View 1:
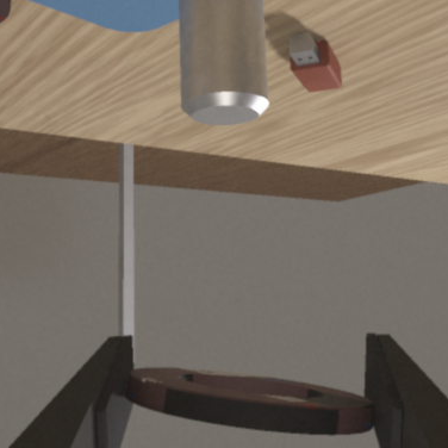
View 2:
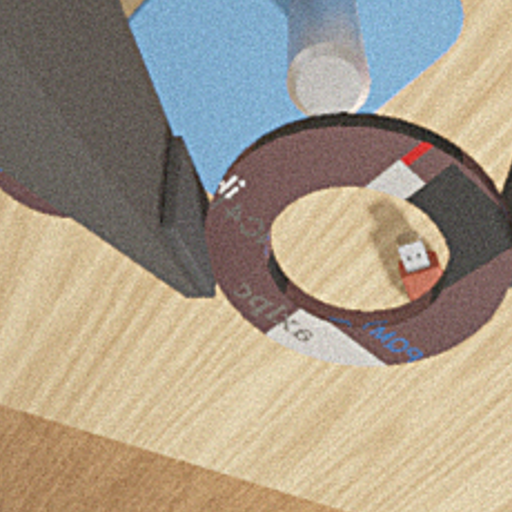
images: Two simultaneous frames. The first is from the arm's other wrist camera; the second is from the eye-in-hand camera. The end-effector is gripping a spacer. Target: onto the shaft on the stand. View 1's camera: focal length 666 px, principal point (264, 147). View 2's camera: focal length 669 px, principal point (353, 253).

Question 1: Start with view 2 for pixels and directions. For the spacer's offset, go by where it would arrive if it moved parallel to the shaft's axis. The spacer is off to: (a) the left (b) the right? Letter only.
b
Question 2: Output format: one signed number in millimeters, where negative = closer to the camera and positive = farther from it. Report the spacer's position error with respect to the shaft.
1.1
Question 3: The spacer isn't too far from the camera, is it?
Yes, it is.
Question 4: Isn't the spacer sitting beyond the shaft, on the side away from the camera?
Yes
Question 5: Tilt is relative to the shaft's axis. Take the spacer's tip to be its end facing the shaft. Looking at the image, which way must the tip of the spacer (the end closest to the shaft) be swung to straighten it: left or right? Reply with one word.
left
